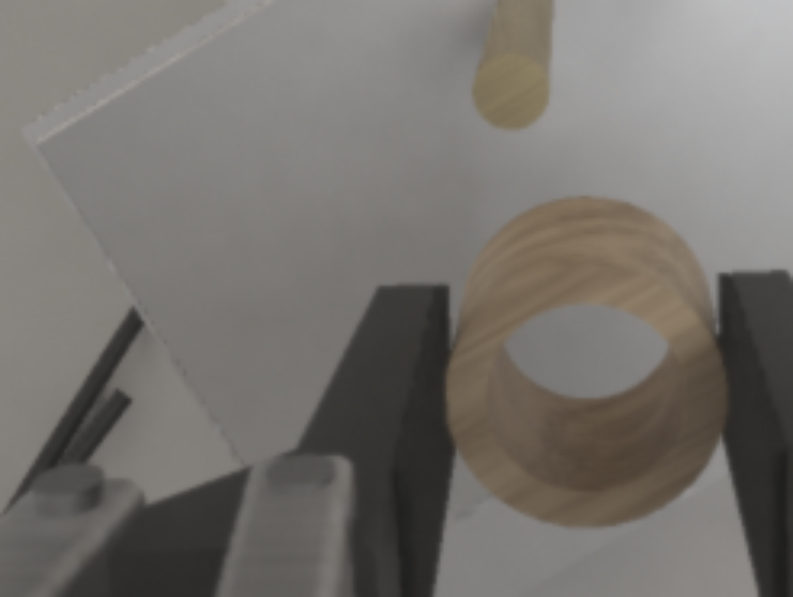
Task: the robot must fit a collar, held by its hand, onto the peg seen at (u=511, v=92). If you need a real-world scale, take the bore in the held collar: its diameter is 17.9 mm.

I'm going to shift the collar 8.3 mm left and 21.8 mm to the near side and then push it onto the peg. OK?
No. Swing the collar's back end 4.7 degrees to the near side, pivoting on its leading end. Then make that move, and slide it straight on.
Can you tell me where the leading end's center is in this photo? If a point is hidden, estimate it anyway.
[586, 315]
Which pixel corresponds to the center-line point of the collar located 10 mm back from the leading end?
[586, 360]
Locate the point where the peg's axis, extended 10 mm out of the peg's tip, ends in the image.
[507, 113]
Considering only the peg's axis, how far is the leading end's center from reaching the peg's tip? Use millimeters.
Unclear from nearly end-on: roughly 0 to 17 mm. A side view would help.
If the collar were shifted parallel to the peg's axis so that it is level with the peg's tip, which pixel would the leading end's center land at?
[586, 306]
